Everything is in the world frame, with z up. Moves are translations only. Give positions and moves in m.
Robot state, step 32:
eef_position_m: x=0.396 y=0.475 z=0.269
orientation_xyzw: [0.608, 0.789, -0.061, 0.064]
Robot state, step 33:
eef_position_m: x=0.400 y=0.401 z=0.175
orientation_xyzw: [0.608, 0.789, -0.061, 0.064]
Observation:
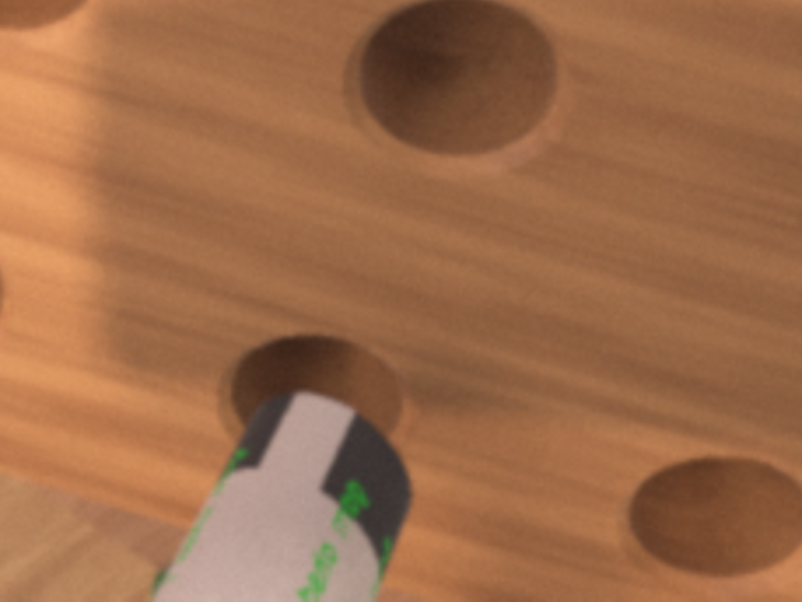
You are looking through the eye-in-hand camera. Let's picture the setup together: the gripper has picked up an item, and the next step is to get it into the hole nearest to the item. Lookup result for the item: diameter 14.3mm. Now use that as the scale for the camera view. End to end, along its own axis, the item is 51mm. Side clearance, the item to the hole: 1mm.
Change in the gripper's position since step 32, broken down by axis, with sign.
x=0.004 y=-0.074 z=-0.094
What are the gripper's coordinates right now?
x=0.400 y=0.401 z=0.175
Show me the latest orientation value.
[0.608, 0.789, -0.061, 0.064]
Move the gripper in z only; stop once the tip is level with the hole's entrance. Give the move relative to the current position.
x=0.000 y=0.000 z=-0.013
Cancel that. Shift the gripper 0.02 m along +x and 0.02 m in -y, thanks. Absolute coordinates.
x=0.420 y=0.381 z=0.175
